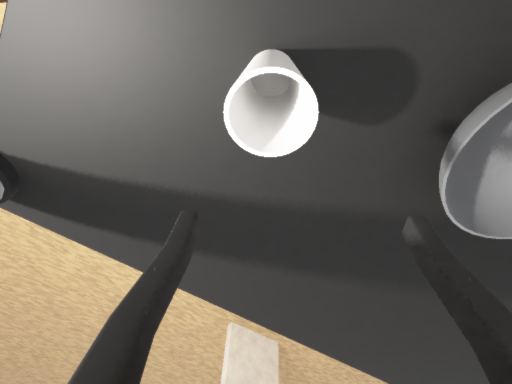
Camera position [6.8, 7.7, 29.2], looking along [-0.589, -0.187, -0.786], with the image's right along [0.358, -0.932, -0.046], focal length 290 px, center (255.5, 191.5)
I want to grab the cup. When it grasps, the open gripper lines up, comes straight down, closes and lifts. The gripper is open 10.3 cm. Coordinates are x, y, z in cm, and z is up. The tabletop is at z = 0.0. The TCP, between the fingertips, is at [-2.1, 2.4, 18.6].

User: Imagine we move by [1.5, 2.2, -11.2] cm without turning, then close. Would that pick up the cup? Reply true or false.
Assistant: true

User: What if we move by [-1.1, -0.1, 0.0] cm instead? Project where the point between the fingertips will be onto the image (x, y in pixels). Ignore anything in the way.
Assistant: [291, 236]

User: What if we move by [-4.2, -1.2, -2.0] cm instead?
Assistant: [286, 249]

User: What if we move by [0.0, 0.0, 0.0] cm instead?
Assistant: [299, 222]

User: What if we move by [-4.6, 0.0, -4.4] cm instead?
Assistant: [267, 222]
